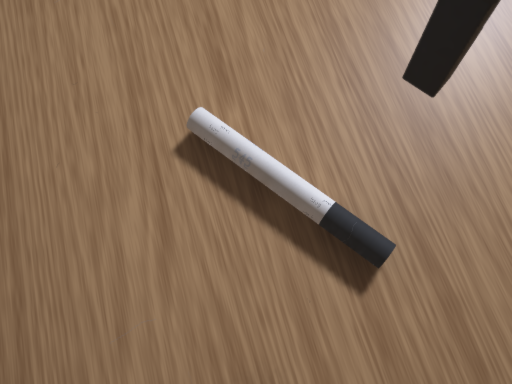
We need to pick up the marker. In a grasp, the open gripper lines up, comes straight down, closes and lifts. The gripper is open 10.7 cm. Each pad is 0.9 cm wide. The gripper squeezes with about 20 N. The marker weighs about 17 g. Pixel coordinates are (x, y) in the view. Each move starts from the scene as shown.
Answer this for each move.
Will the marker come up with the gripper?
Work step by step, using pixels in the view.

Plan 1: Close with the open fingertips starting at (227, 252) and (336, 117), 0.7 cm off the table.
Way in: clear.
The fingers overlap it by 0.9 cm from their tips.
Width at the pads: 1.5 cm
Once gripped, the pads press on it head-on.
Weight: about 17 g
Center of mass: (285, 183), 0.1 cm horizontally from the middle of where it's gripped
The pads can hold that.
Answer: Yes

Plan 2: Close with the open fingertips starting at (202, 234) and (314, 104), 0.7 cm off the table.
Way in: clear.
The fingers overlap it by 0.9 cm from their tips.
Width at the pads: 1.5 cm
Once gripped, the pads press on it head-on.
Weight: about 17 g
Center of mass: (285, 183), 1.8 cm horizontally from the middle of where it's gripped
The pads can hold that.
Answer: Yes

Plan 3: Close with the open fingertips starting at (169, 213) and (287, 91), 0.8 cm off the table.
Way in: clear.
The fingers overlap it by 0.9 cm from their tips.
Width at the pads: 1.5 cm
Once gripped, the pads press on it head-on.
Weight: about 17 g
Center of mass: (285, 183), 3.9 cm horizontally from the middle of where it's gripped
The pads can hold that.
Answer: Yes

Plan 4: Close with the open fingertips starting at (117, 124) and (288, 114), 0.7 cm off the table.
Way in: clear.
The fingers overlap it by 0.9 cm from their tips.
They meet a corner or a slope.
That's too steep for friction to hold.
Answer: No

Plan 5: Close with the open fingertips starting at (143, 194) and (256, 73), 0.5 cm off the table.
Way in: clear.
The fingers overlap it by 1.1 cm from their tips.
Width at the pads: 1.5 cm
Once gripped, the pads press on it head-on.
Weight: about 17 g
Center of mass: (285, 183), 6.2 cm horizontally from the middle of where it's gripped
The pads can hold that.
Answer: Yes

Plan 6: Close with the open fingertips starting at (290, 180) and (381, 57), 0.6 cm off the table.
Way in: a finger hits the marker at (281, 174).
Answer: No

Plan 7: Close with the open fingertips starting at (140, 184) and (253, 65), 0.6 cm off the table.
Way in: clear.
The fingers overlap it by 1.0 cm from their tips.
Width at the pads: 1.5 cm
Once gripped, the pads press on it head-on.
Weight: about 17 g
Center of mass: (285, 183), 6.8 cm horizontally from the middle of where it's gripped
The pads can hold that.
Answer: Yes

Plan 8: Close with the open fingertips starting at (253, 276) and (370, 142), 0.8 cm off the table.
Way in: clear.
The fingers overlap it by 0.8 cm from their tips.
Width at the pads: 1.5 cm
Once gripped, the pads press on it head-on.
Weight: about 17 g
Center of mass: (285, 183), 2.1 cm horizontally from the middle of where it's gripped
The pads can hold that.
Answer: Yes
